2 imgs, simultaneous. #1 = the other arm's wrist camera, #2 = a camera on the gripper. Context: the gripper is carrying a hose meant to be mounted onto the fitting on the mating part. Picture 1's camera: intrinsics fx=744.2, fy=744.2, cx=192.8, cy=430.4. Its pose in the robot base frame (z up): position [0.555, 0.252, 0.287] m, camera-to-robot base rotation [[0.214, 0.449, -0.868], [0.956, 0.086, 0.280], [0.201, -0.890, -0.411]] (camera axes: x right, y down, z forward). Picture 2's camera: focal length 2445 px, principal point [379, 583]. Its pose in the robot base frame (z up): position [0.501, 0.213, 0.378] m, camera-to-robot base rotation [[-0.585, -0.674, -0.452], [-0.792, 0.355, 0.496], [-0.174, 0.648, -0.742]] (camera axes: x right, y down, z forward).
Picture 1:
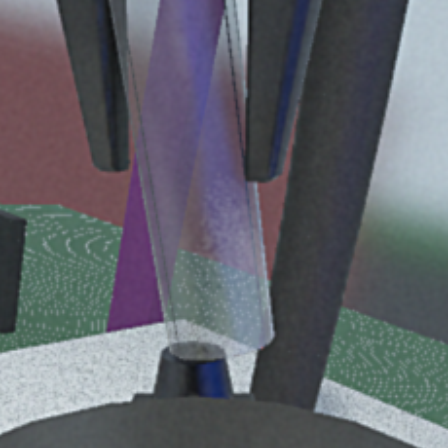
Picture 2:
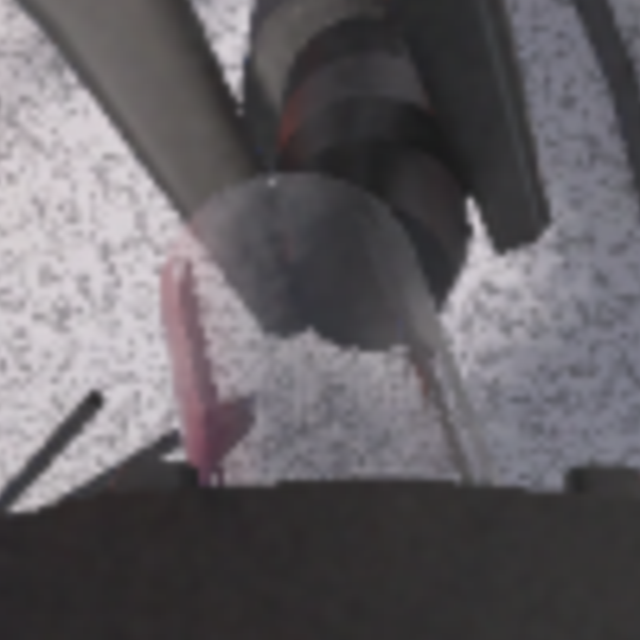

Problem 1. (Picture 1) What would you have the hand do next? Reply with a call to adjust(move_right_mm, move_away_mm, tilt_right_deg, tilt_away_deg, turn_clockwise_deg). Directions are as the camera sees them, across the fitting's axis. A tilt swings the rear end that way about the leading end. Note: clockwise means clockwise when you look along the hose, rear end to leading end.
adjust(-4.6, 2.3, 9, -3, 0)
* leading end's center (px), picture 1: [221, 343]
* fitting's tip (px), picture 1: [193, 352]
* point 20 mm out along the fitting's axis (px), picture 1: [193, 229]
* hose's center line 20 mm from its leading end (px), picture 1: [203, 215]
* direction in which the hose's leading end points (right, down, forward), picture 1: [0.15, 0.90, 0.40]
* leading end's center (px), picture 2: [289, 292]
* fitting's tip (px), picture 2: [369, 279]
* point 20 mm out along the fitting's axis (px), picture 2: [366, 438]
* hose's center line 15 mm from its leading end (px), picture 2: [321, 407]
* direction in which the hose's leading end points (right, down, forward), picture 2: [-0.15, -0.55, 0.82]
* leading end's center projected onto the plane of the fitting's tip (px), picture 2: [290, 274]
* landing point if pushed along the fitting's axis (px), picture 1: [221, 357]

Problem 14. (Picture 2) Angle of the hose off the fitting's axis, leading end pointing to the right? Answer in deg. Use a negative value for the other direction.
-9

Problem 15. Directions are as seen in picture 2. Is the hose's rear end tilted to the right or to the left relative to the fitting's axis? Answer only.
right
